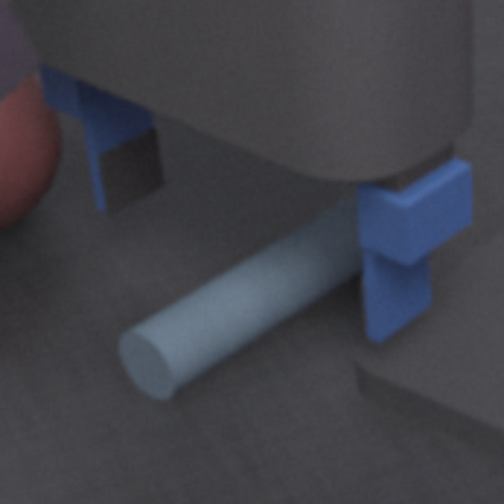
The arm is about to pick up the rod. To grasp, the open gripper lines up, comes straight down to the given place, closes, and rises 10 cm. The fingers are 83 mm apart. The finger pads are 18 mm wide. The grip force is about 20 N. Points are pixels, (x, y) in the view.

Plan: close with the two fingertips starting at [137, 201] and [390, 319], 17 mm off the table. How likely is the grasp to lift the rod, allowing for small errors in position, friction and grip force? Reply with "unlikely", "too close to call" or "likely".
unlikely
